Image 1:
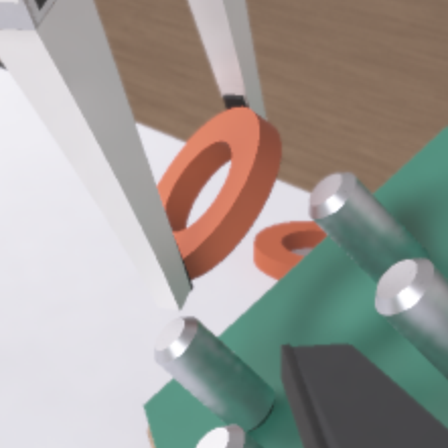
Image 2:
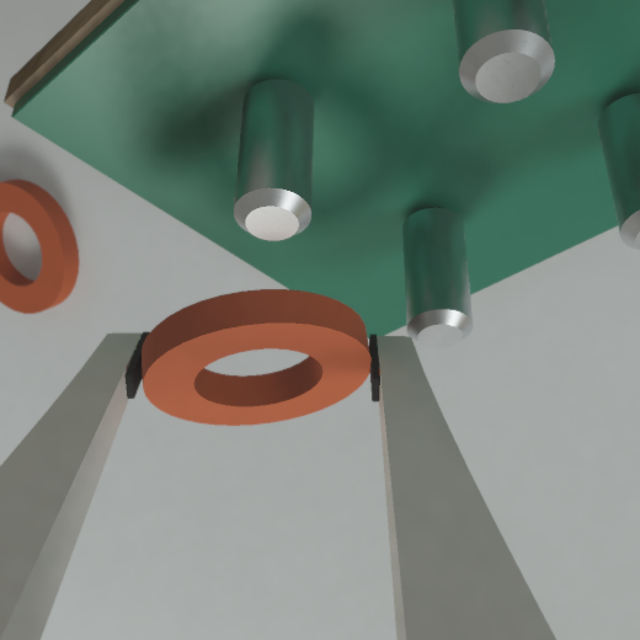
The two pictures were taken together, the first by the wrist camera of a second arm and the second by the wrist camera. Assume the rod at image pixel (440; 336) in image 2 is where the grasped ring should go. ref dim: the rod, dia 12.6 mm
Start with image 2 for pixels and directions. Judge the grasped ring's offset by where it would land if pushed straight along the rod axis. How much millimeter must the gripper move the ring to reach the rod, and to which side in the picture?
34.8 mm to the right

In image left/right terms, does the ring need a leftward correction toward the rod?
No

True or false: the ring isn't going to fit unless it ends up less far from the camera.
False

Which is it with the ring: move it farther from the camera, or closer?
Move it farther from the camera, 2.2 mm.

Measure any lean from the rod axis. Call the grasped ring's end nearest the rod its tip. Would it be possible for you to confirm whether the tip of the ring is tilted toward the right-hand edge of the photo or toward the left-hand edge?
It is tilted toward the left-hand edge.

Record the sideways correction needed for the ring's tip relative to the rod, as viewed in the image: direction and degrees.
Right, 8.4°

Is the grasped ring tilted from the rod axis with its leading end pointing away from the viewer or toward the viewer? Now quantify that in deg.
5.1 degrees toward

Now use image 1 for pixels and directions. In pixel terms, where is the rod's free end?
(169, 334)

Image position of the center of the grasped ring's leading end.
(219, 201)

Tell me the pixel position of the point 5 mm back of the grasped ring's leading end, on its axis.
(202, 190)

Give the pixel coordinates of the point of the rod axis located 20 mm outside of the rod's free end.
(103, 274)

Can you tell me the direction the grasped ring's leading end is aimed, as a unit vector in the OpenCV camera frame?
[0.78, 0.52, 0.35]

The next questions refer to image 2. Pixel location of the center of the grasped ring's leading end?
(255, 347)

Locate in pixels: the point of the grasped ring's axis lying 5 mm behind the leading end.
(258, 371)

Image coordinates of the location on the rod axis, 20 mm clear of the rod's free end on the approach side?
(446, 431)

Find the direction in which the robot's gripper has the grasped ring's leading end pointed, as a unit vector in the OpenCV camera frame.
[-0.13, -0.87, 0.47]

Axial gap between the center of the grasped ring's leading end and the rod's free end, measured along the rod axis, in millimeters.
3.7 mm

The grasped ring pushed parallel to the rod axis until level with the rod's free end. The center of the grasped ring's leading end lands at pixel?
(256, 330)

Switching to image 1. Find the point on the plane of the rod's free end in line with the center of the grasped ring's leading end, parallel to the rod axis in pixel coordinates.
(230, 211)

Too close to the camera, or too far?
Too far.

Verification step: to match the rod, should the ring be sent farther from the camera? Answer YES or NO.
NO
